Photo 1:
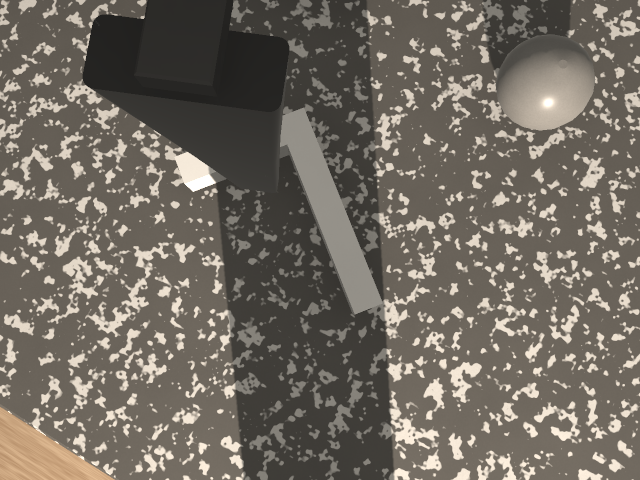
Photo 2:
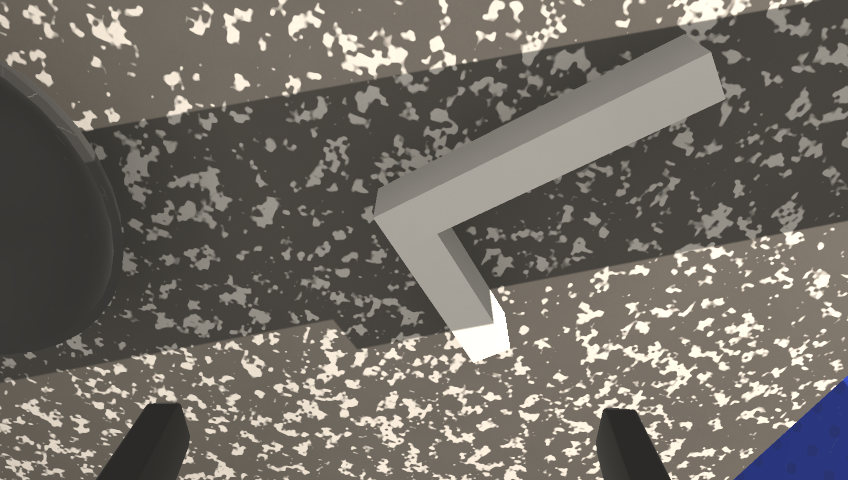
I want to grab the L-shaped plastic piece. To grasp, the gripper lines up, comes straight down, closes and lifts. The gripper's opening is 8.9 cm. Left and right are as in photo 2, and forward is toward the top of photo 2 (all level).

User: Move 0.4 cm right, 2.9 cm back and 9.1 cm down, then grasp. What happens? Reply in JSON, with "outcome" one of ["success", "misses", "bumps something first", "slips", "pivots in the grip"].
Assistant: {"outcome": "success"}

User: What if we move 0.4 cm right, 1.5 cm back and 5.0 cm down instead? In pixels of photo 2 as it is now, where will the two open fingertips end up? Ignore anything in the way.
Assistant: (268, 324) and (566, 327)

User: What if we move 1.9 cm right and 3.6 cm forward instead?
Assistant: (248, 287) and (733, 292)

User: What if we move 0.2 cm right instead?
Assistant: (196, 420) and (609, 426)

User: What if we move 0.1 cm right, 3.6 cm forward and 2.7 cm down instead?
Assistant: (197, 212) and (599, 216)
